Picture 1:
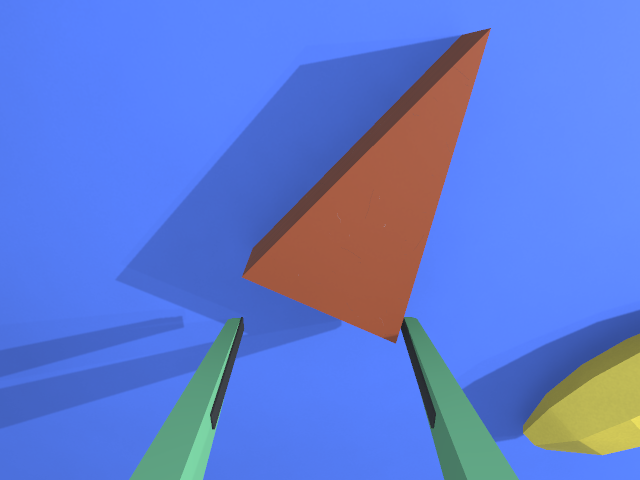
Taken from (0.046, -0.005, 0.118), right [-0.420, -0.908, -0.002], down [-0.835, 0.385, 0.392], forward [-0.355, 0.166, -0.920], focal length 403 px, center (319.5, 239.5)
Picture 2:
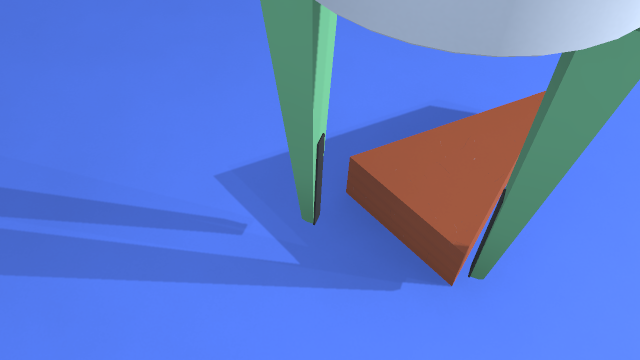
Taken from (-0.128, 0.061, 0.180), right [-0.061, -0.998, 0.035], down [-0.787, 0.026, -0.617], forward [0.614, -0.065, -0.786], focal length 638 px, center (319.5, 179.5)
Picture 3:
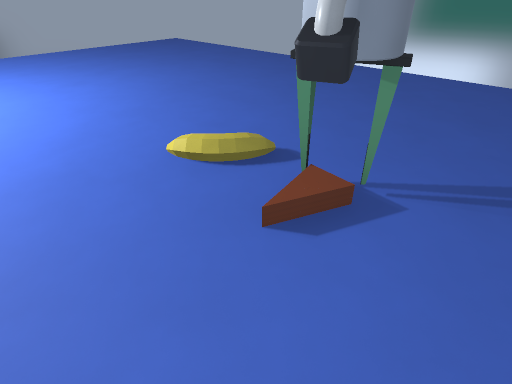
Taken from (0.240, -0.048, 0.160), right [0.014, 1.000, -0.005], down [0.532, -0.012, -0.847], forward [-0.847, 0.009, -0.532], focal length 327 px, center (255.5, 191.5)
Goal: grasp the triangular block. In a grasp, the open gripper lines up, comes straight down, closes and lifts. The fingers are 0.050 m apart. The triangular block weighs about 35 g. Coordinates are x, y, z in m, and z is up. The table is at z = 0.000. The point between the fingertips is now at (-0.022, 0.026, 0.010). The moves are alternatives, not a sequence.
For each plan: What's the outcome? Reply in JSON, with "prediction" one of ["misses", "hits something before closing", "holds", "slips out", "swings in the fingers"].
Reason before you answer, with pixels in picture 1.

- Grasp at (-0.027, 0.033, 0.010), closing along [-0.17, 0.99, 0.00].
Open fingertips: (248, 376) and (373, 305)
Their height above the table: 0.010 m
Way in: a finger hits the triangular block at (382, 326).
Answer: {"prediction": "hits something before closing"}

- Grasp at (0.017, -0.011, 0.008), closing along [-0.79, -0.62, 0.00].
Open fingertips: (303, 118) and (461, 201)
Their height above the table: 0.008 m
Way in: clear.
The fingers overlap it by 0.012 m from their tips.
Width at the pads: 0.023 m
Once gripped, the pads press on it about 15° from head-on.
Weight: about 35 g
Center of mass: (364, 221), 0.017 m horizontally from the middle of where it's gripped
The pads can hold that.
Answer: {"prediction": "holds"}

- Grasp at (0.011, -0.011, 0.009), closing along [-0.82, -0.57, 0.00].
Open fingertips: (316, 135) and (466, 224)
Their height above the table: 0.009 m
Way in: clear.
The fingers overlap it by 0.011 m from their tips.
Width at the pads: 0.025 m
Once gripped, the pads press on it about 15° from head-on.
Weight: about 35 g
Center of mass: (364, 221), 0.014 m horizontally from the middle of where it's gripped
The pads can hold that.
Answer: {"prediction": "holds"}

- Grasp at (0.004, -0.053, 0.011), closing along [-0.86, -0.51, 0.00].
Open fingertips: (487, 84) and (619, 195)
Their height above the table: 0.011 m
Way in: clear.
Between the pads: nothing. They close 0.013 m to the side of it.
Answer: {"prediction": "misses"}

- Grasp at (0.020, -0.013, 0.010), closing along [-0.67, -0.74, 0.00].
Open fingertips: (297, 120) and (474, 178)
Their height above the table: 0.010 m
Way in: clear.
The fingers overlap it by 0.009 m from their tips.
Width at the pads: 0.020 m
Once gripped, the pads press on it about 15° from head-on.
Weight: about 35 g
Center of mass: (364, 221), 0.021 m horizontally from the middle of where it's gripped
The pads can hold that.
Answer: {"prediction": "holds"}

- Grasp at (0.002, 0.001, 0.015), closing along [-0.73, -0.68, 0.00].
Open fingertips: (283, 201) and (447, 265)
Their height above the table: 0.015 m
Way in: clear.
The fingers overlap it by 0.005 m from their tips.
Width at the pads: 0.034 m
Once gripped, the pads press on it about 15° from head-on.
Weight: about 35 g
Center of mass: (364, 221), 0.002 m horizontally from the middle of where it's gripped
The pads can hold that.
Answer: {"prediction": "holds"}

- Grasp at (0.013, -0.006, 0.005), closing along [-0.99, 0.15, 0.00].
Open fingertips: (348, 89) and (390, 255)
Their height above the table: 0.005 m
Way in: a finger hits the triangular block at (390, 280).
Answer: {"prediction": "hits something before closing"}

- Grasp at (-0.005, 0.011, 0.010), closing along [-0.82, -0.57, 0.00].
Open fingertips: (267, 221) and (412, 298)
Their height above the table: 0.010 m
Way in: clear.
The fingers overlap it by 0.009 m from their tips.
Width at the pads: 0.042 m
Once gripped, the pads press on it about 15° from head-on.
Weight: about 35 g
Center of mass: (364, 221), 0.014 m horizontally from the middle of where it's gripped
The pads can hold that.
Answer: {"prediction": "holds"}
